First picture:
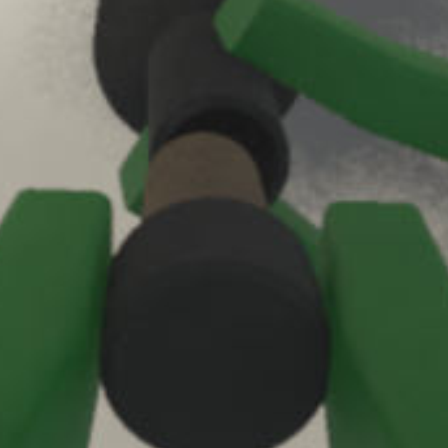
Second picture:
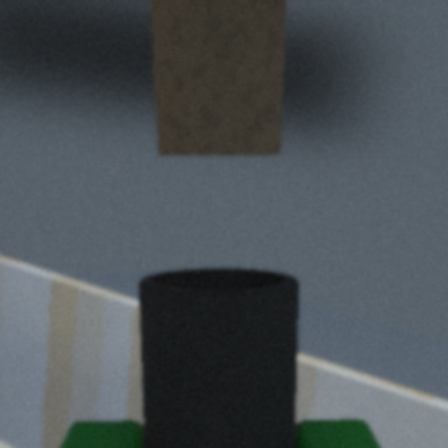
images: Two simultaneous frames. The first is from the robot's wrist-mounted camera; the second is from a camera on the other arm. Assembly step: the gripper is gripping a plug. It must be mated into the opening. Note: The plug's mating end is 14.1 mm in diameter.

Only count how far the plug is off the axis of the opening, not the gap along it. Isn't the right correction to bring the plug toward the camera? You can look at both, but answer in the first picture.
No

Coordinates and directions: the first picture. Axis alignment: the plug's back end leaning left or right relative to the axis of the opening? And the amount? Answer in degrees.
Left, 1°

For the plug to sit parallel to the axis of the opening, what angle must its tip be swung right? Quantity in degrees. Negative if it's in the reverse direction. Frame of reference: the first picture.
-1
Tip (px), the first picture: [202, 188]
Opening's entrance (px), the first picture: [220, 164]
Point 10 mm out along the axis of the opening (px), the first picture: [225, 194]
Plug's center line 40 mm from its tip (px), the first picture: [217, 363]
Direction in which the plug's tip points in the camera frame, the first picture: [-0.05, -0.47, 0.88]
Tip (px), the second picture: [219, 154]
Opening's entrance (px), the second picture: [218, 279]
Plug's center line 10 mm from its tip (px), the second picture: [218, 52]
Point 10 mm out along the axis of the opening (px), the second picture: [218, 183]
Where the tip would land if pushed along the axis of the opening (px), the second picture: [219, 274]
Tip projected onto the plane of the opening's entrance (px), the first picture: [197, 150]
